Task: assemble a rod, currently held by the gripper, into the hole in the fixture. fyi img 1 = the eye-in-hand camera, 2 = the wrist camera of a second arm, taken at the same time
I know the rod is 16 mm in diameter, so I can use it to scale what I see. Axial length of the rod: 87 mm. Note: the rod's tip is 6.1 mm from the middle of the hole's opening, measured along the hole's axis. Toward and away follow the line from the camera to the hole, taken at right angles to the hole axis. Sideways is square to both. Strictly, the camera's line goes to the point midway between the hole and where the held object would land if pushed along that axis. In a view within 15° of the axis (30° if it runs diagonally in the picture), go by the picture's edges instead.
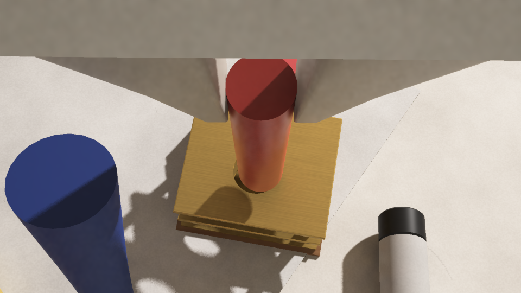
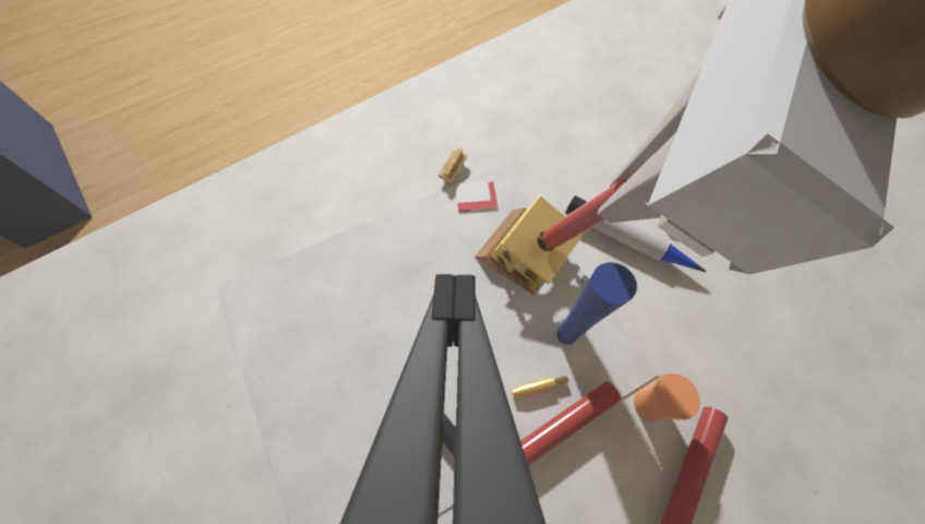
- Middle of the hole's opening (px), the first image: (256, 171)
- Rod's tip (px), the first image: (260, 170)
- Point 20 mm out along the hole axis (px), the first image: (257, 156)
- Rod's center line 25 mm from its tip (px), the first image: (260, 153)
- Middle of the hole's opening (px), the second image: (547, 241)
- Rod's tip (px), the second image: (552, 237)
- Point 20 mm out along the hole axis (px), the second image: (559, 232)
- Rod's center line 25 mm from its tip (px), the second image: (569, 227)
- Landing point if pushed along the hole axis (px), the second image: (549, 240)
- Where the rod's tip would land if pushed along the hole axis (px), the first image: (260, 174)
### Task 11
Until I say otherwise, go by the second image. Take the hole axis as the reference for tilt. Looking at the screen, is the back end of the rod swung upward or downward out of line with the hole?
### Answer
downward
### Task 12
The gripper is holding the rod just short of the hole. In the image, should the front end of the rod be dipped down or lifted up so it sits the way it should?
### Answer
down
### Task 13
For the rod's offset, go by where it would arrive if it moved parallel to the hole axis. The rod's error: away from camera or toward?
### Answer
Away from the camera.
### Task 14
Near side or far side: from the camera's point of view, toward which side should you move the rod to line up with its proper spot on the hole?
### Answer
Near side
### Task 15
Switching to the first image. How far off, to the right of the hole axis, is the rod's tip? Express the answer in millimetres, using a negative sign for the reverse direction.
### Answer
1.5
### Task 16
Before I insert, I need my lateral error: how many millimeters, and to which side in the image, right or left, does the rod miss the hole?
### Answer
1.5 mm, right
